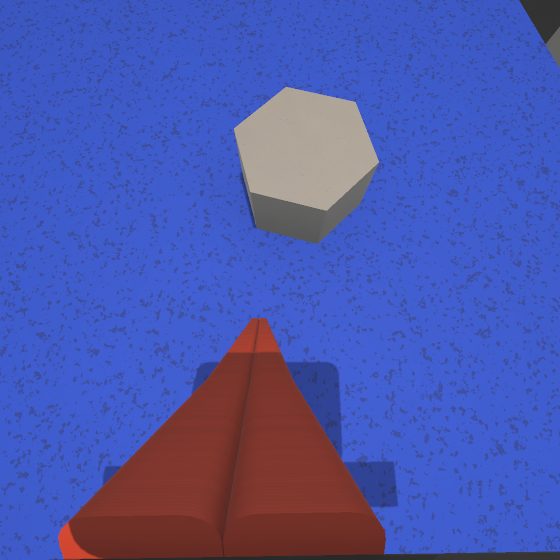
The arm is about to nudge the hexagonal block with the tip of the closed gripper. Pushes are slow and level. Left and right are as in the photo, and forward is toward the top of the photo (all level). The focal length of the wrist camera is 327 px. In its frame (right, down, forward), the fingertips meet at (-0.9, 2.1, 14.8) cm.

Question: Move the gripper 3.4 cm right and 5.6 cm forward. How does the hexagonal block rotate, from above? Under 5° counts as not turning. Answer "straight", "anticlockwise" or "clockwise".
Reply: anticlockwise
